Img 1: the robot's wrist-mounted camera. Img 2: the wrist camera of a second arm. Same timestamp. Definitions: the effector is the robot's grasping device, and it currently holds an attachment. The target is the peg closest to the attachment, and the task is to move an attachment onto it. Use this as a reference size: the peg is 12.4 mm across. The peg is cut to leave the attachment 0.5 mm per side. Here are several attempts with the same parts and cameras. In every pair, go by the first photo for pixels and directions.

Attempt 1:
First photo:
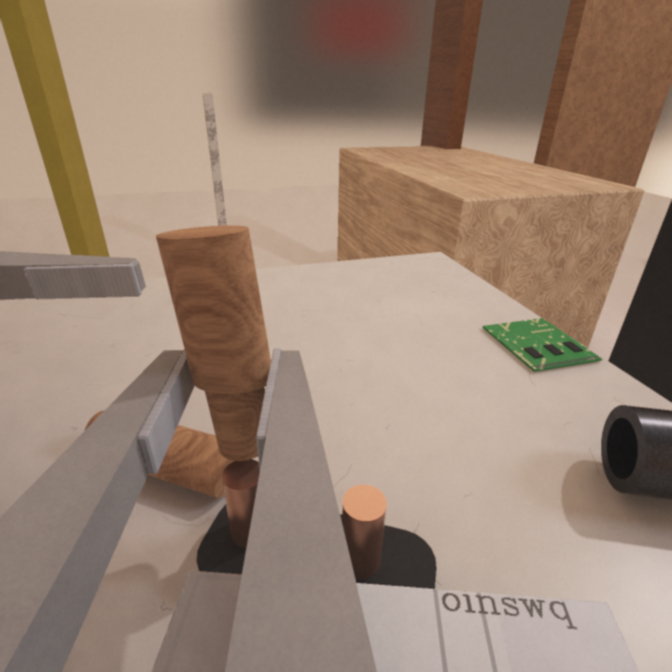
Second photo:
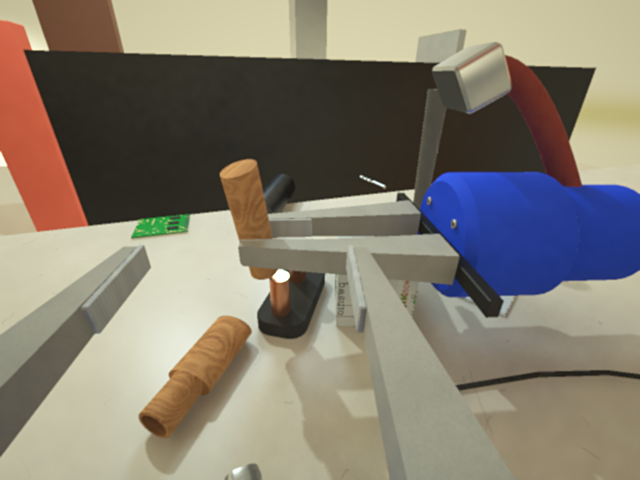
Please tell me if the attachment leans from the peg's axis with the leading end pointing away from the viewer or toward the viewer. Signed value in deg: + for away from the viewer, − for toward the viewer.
-7

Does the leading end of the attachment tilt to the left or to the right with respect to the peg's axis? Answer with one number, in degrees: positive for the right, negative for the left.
+4

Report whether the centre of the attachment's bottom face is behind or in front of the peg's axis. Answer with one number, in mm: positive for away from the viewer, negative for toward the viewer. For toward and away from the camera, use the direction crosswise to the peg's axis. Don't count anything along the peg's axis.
+8.2
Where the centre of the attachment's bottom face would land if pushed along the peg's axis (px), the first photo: [247, 452]
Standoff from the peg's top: 3.9 mm

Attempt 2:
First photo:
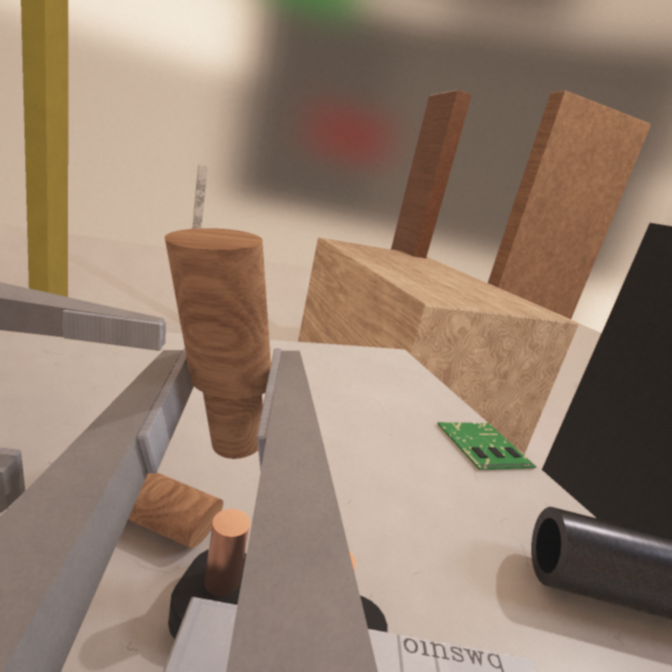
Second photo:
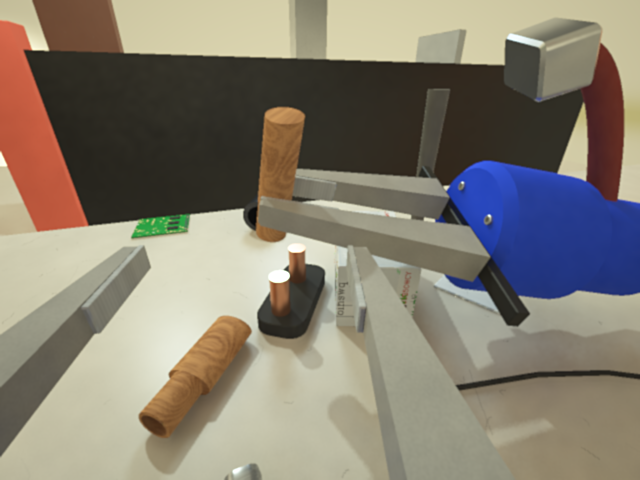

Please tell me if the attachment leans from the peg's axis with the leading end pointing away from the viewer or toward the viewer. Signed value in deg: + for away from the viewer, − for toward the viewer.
+9

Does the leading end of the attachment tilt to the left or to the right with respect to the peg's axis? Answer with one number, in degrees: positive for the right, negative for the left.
+12

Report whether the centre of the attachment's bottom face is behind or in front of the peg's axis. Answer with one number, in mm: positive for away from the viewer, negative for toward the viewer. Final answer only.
+2.7
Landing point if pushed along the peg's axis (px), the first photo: [227, 515]
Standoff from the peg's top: 30.5 mm

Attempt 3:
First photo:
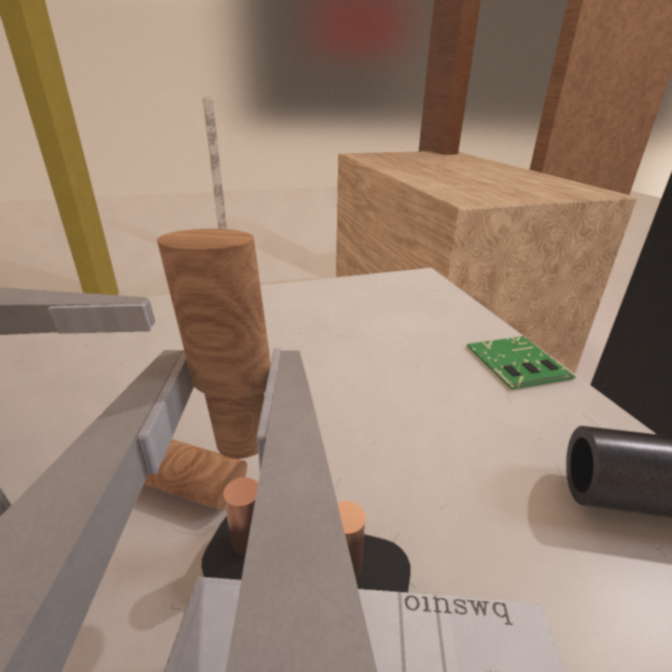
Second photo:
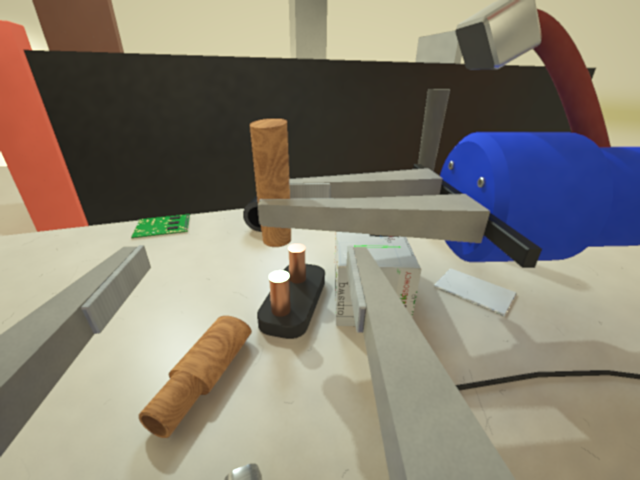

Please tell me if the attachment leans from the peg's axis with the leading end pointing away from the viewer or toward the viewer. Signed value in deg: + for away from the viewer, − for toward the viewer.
-1

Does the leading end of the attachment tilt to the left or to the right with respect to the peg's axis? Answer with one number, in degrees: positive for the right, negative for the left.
+3

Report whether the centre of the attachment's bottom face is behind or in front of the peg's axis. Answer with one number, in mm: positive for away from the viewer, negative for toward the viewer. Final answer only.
-0.8
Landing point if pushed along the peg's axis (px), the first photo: [249, 491]
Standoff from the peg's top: 23.5 mm

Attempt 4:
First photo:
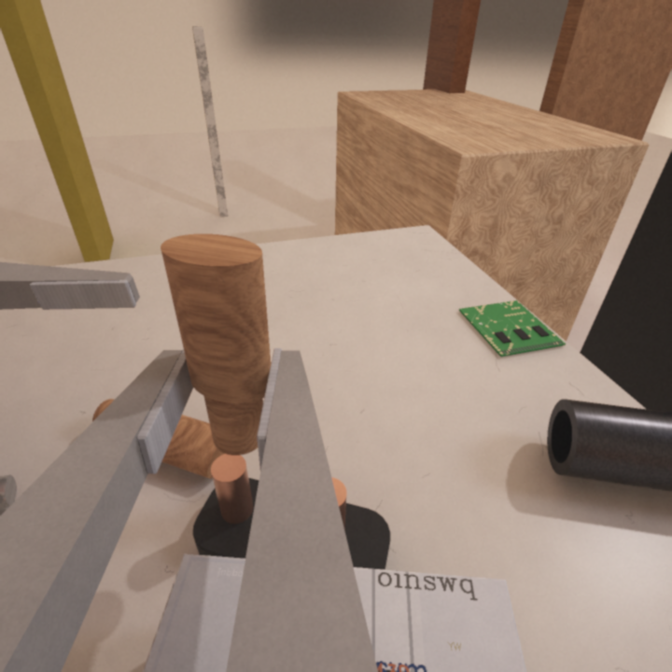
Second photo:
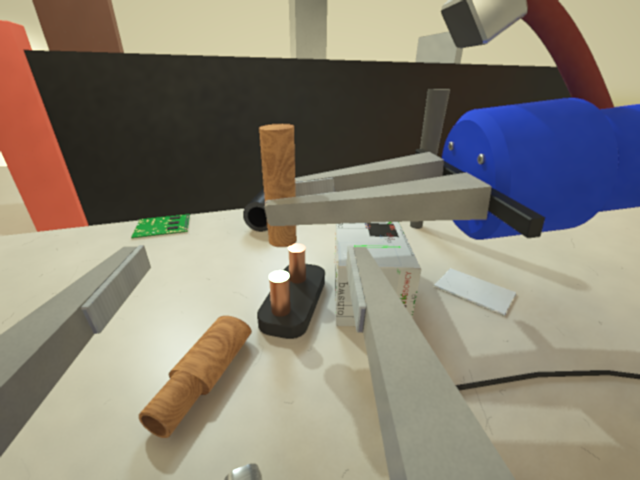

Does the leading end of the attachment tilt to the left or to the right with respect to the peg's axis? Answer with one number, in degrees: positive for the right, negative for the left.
-1

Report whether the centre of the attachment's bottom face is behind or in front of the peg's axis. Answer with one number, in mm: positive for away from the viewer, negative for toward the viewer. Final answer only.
-4.9
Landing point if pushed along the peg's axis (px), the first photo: [246, 474]
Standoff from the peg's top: 20.6 mm

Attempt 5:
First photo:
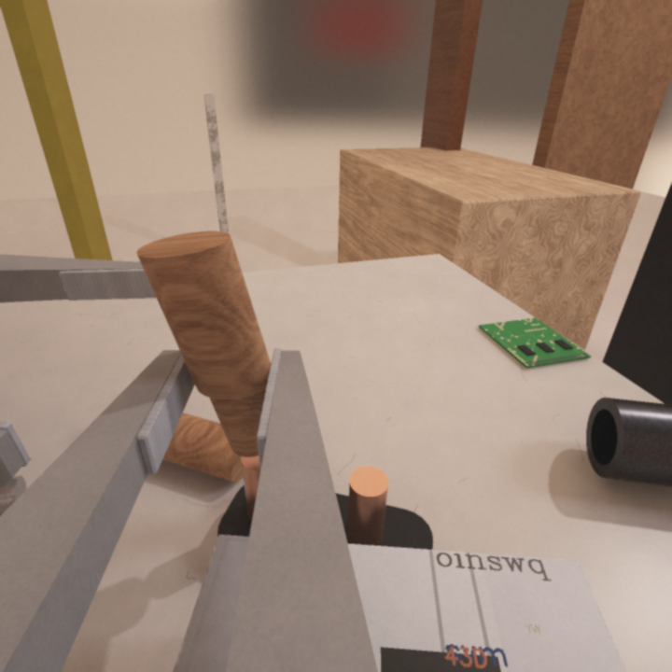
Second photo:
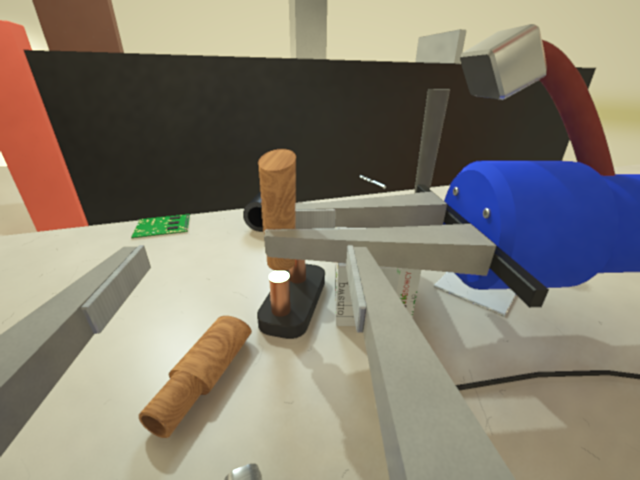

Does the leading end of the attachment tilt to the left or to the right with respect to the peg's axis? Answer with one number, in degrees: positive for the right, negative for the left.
+11

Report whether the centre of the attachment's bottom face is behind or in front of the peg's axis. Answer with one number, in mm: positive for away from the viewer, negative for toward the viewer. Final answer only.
-1.7
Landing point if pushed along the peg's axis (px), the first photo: [259, 460]
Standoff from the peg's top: 10.1 mm

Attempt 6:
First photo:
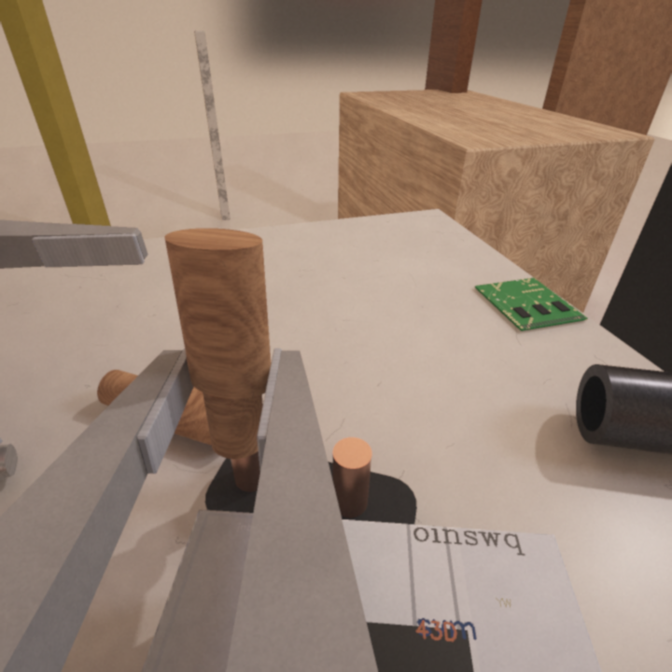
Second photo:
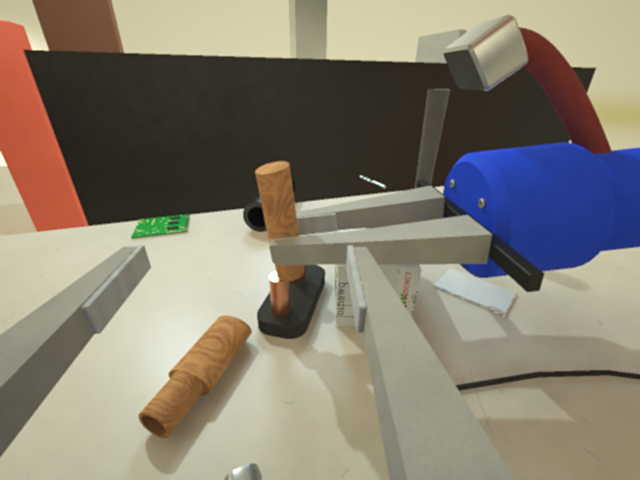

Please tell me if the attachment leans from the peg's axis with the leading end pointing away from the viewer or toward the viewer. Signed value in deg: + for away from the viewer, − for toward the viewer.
-6

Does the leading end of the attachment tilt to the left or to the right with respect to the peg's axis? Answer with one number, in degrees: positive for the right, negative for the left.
-2

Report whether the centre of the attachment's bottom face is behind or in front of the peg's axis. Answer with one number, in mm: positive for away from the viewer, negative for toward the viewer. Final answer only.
-6.8
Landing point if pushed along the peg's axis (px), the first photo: [239, 444]
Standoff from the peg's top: 2.2 mm
